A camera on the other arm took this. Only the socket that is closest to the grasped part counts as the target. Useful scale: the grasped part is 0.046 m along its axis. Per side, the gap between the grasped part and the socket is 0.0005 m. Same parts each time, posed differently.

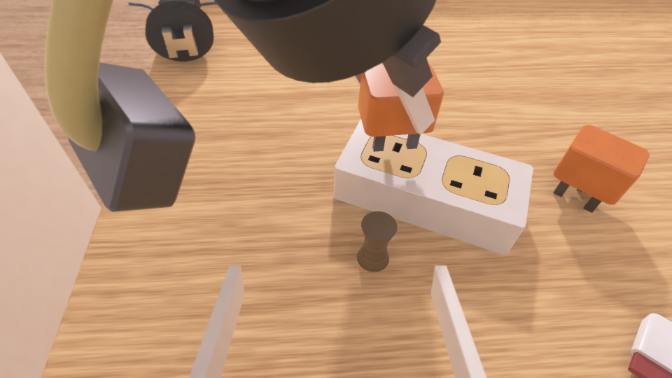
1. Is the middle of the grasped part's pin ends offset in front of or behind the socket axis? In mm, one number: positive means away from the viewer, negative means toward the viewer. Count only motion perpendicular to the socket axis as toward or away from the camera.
2
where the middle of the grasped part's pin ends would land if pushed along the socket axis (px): (389, 151)

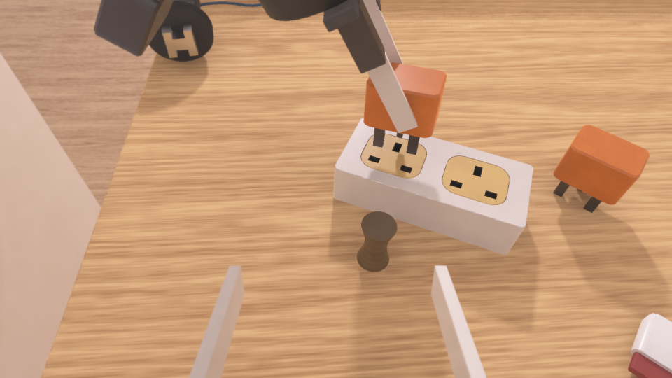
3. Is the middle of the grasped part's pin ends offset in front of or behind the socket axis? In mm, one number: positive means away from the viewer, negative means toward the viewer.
4
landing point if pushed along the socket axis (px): (396, 150)

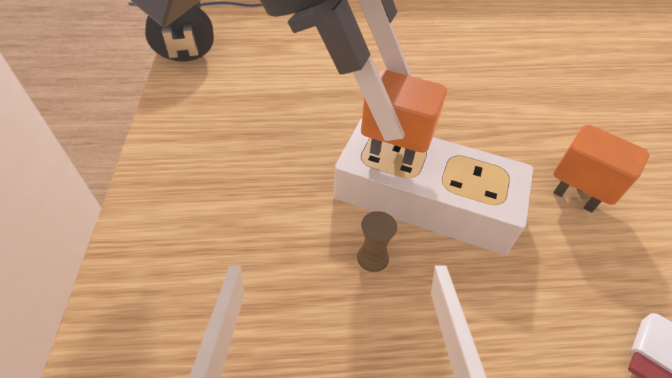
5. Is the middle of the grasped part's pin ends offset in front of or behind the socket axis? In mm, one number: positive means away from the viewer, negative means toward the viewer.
0
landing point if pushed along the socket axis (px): (394, 154)

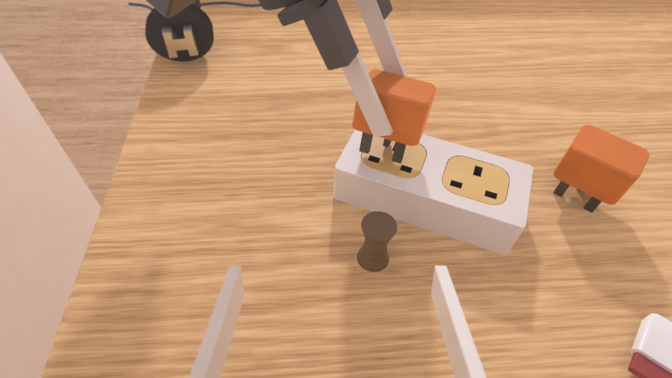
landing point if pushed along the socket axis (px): (383, 153)

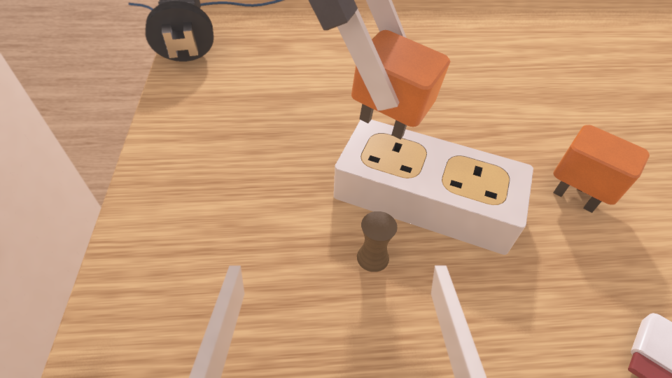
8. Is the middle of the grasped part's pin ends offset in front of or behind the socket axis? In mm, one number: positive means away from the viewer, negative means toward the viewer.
-2
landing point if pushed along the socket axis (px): (382, 154)

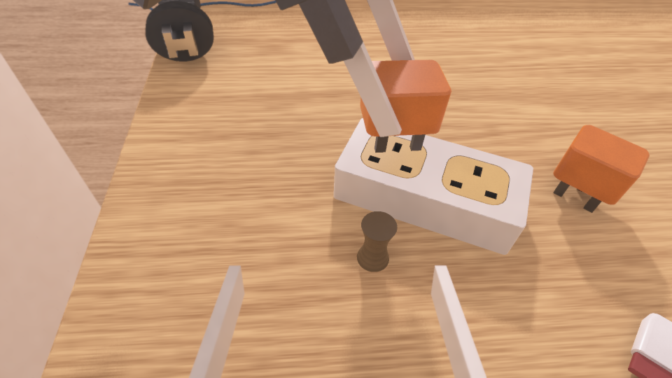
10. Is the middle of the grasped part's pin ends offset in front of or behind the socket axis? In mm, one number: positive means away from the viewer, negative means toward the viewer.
-8
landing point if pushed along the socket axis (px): (389, 162)
